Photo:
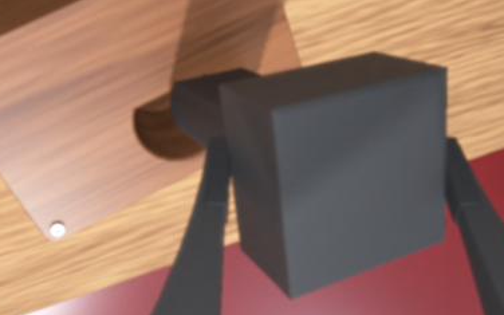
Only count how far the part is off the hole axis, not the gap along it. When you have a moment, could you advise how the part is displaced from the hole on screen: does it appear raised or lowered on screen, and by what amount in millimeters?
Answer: Raised, 6 mm
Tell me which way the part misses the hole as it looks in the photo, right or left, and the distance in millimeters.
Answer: Right, 10 millimeters
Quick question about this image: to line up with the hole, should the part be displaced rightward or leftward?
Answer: It should be displaced leftward.
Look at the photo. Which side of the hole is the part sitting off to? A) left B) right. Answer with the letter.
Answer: B
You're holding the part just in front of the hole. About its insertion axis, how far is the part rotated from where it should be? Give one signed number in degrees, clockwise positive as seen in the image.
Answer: +17°
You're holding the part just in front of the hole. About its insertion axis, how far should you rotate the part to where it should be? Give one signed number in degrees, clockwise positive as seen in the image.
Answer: -17°
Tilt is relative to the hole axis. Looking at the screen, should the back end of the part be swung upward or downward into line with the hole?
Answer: downward
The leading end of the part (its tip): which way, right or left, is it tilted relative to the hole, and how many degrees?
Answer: Left, 5°
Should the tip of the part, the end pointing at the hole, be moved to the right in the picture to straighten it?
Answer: Yes
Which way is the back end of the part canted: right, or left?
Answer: It's canted right.
